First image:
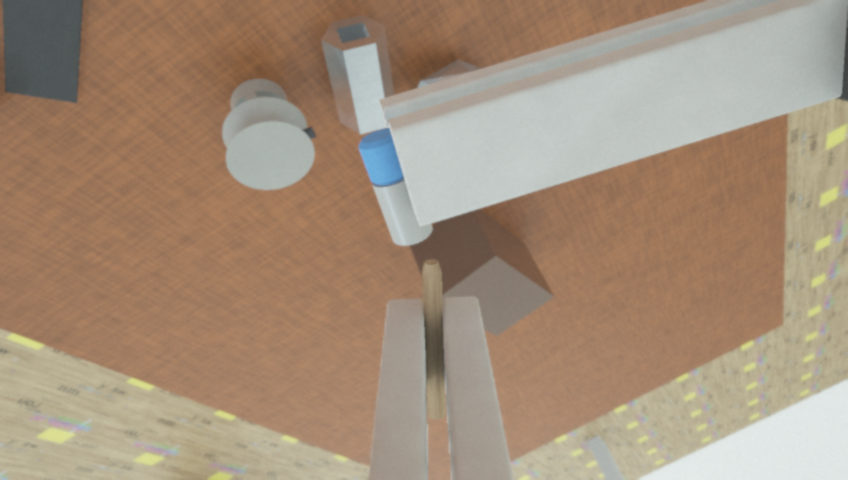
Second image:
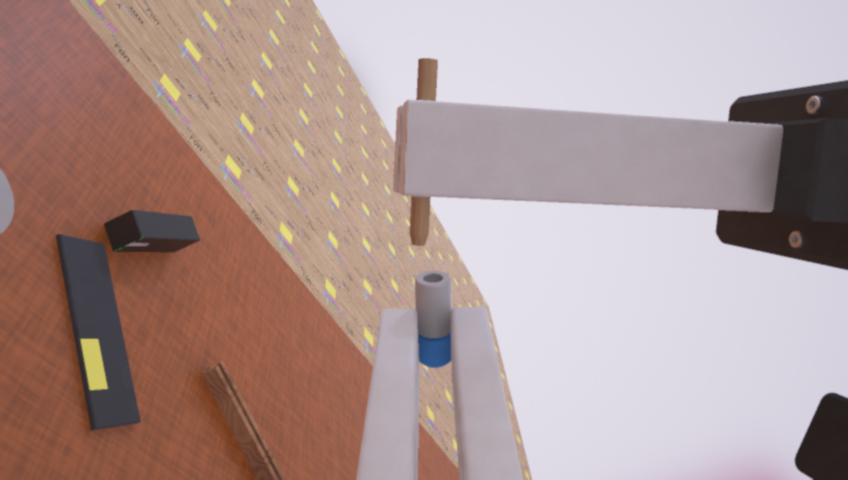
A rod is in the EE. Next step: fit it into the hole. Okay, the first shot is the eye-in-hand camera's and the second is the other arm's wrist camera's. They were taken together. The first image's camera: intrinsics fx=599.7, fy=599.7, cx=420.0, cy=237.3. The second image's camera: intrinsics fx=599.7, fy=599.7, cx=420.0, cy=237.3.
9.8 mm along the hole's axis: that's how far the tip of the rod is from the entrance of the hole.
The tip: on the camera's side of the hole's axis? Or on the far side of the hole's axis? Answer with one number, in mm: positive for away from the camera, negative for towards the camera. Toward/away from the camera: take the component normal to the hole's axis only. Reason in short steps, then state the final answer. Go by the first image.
The first image: tip at (431, 262), hole at (413, 235)
The second image: tip at (418, 244), hole at (433, 277)
Let g be the gap along the axis, d the offset away from the first image's camera, and s the offset to the right in the first image
s ≈ 1.9 mm
In the first image it looks 7.3 mm out along the axis: 0.9 g - 0.44 d = 7.3
In the second image it looks -3.3 mm across the axis (right is positive): -1.0 d + 0.01 s = -3.3
Solving: g = 9.7 mm, d = 3.3 mm
Answer: +3.3
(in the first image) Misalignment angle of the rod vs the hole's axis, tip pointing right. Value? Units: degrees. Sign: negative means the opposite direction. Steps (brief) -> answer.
Tip at (431, 262)
30 mm back along its center line: (435, 371)
If it were straight, that would be at (464, 358)
The difference has a component of 31.4 px left
At about 3.95 px/mm, that's 31.4 / 3.95 = 7.9 mm
Its back end leans asin(7.9 / 30) = 15° that way, so its tip points right
Answer: +15
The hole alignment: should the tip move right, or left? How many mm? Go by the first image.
1.9 mm left
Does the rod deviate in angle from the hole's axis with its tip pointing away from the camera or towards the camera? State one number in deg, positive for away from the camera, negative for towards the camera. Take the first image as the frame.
+5
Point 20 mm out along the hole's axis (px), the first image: (438, 307)
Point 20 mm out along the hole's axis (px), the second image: (431, 201)
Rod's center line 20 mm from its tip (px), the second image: (422, 160)
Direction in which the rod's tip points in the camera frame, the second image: [-0.05, 0.99, 0.12]
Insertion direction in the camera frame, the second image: [0.03, 0.92, 0.38]
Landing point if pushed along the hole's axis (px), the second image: (419, 281)
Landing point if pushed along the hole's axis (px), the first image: (419, 226)
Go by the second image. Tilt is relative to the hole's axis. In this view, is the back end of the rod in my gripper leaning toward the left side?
No
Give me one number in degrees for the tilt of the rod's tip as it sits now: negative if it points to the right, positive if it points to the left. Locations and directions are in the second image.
+5°
